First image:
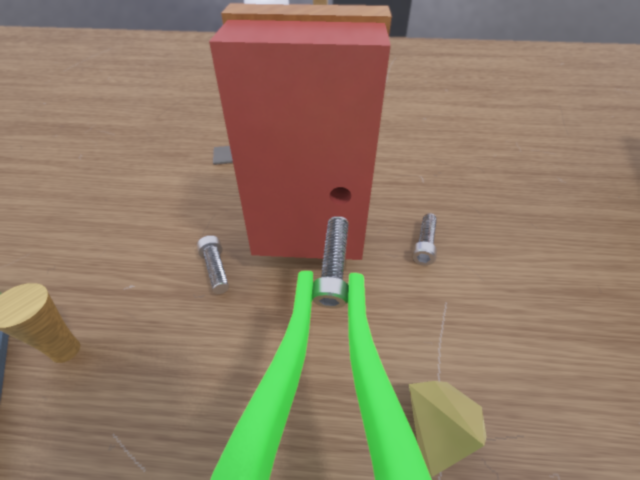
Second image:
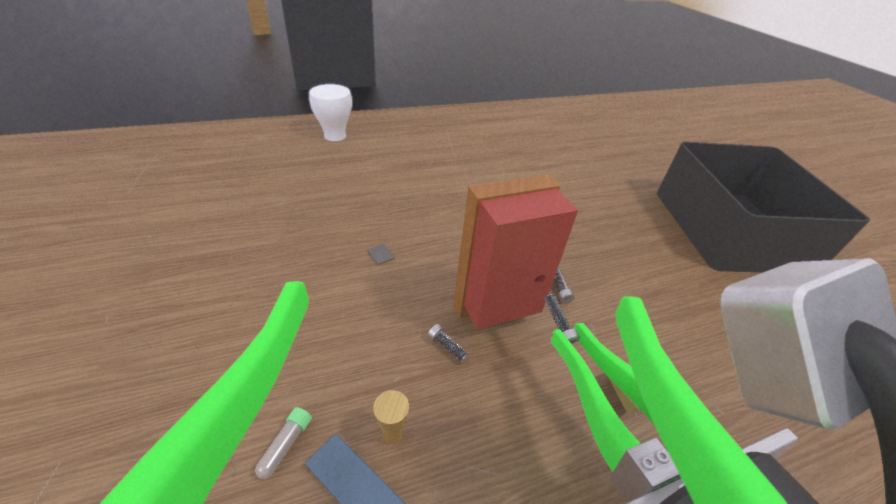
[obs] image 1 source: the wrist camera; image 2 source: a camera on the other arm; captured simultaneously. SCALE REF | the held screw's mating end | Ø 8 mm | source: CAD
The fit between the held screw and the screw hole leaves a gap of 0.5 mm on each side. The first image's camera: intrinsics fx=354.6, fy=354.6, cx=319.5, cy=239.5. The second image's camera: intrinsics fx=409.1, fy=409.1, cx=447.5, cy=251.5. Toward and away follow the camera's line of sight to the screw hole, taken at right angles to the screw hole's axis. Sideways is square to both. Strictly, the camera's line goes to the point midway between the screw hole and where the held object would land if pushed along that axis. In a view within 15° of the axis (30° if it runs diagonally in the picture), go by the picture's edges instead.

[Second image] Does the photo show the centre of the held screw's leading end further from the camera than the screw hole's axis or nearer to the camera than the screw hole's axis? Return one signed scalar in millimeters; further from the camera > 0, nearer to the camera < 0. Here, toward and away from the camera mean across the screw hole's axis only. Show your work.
The second image: tip at (549, 296), screw hole at (539, 279)
The first image: tip at (338, 222), screw hole at (340, 195)
Let g be the gap along the axis, d the offset away from the second image's camera, and s the offset to the right in the second image
s ≈ -1.2 mm
In the second image it looks 12.6 mm out along the axis: 0.84 g + 0.54 d = 12.6
In the first image it looks -0.5 mm across the axis (right is positive): 0.56 d + 0.83 s = -0.5
Solving: g = 14.4 mm, d = 0.9 mm
Answer: +0.9
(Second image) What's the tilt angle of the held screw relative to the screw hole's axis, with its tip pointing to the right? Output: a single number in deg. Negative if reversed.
+10
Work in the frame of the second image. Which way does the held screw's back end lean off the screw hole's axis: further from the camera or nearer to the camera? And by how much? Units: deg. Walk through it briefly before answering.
If it were straight, the held screw would be seen about 60° from end-on
It's seen about 68° from end-on
Its back end leans 68 - 60 = 8° further from the camera, so its tip points nearer to the camera
Answer: 8° further
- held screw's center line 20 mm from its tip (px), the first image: (333, 268)
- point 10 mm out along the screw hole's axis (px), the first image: (340, 211)
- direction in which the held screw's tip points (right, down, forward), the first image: [0.12, -0.84, 0.53]
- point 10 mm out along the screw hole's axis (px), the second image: (547, 290)
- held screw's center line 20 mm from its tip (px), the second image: (562, 323)
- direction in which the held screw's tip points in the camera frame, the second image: [-0.27, -0.80, 0.54]
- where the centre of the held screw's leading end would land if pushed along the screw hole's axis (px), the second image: (538, 281)
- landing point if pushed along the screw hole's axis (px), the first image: (339, 198)
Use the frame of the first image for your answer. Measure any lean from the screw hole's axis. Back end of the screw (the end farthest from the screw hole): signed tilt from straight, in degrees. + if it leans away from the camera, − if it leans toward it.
12°
